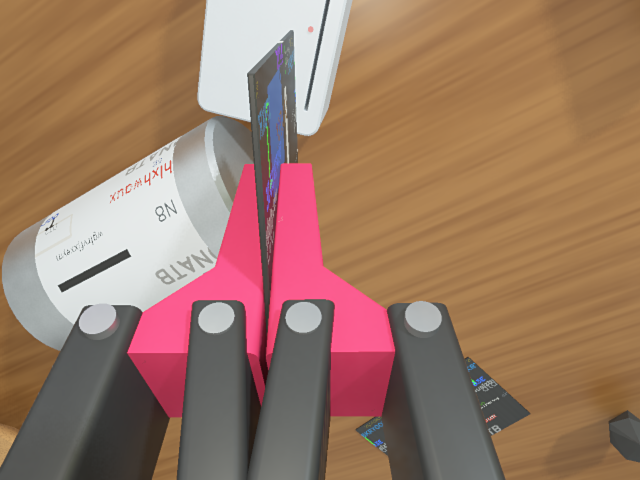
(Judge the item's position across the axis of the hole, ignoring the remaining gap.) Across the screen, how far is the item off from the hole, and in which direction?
3.6 mm to the left
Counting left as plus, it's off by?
3.6 mm
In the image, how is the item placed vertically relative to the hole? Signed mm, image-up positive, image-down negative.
-24.3 mm
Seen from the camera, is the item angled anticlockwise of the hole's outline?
Yes
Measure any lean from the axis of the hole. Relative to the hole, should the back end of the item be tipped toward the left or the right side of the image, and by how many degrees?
Toward the left side, 6 degrees
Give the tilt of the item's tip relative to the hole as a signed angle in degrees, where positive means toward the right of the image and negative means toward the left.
-6°
